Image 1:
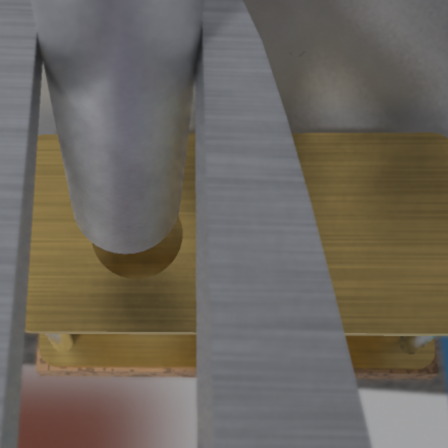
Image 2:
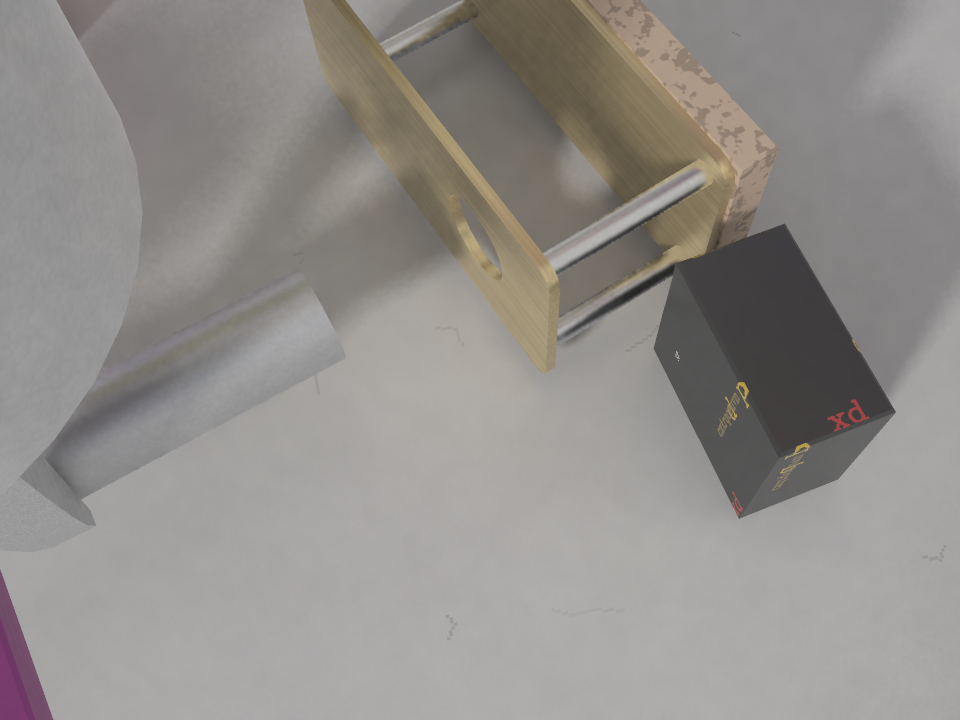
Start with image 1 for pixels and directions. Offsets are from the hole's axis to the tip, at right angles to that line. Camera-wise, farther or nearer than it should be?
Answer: Nearer
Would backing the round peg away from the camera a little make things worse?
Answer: No
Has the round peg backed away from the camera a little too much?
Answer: No
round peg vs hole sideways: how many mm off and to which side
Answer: 1 mm, left
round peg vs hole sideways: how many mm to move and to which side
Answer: 1 mm, right
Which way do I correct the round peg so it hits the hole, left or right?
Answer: right
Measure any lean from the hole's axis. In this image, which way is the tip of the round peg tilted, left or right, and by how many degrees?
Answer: Left, 3 degrees
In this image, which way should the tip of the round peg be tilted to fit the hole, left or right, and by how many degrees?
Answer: Right, 3 degrees
